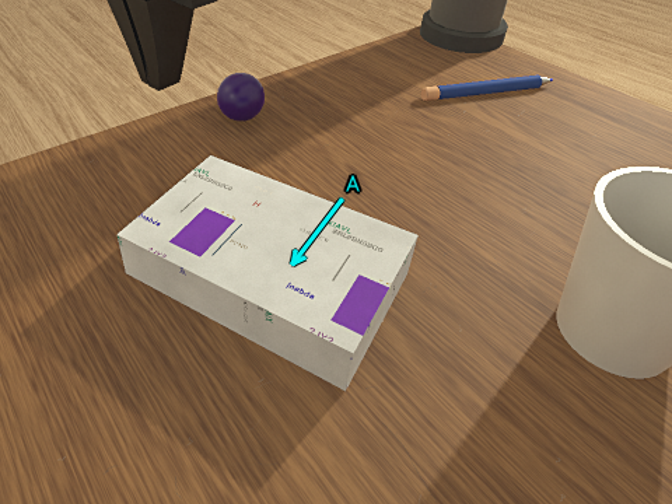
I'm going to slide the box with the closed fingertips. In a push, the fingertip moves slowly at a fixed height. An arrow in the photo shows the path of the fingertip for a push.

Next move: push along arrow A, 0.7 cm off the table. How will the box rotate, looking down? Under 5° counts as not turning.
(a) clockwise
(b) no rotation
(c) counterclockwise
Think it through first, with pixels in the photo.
The push goes from [341, 200] to [293, 263].
In the photo, it goes mostly down.
The center of mass is at [267, 254]. Projected to the push's height, it's at [267, 265].
The push's line passes right of the center of mass.
Pushing down, right of the center of mass, turns it clockwise.
Answer: a
